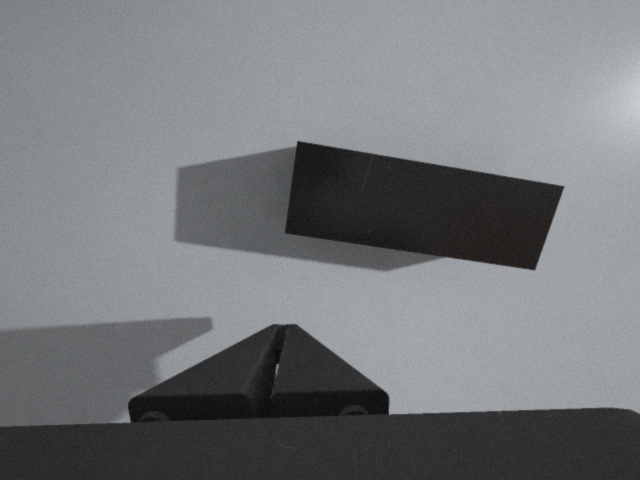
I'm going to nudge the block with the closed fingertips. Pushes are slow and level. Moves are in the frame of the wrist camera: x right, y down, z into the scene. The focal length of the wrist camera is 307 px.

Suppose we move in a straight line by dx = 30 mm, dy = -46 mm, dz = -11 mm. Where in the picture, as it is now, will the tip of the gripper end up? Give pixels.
(372, 196)

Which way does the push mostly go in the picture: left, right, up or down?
up

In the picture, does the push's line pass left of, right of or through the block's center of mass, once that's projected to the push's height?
Left of it

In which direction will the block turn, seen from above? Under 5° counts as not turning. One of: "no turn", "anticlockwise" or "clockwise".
clockwise
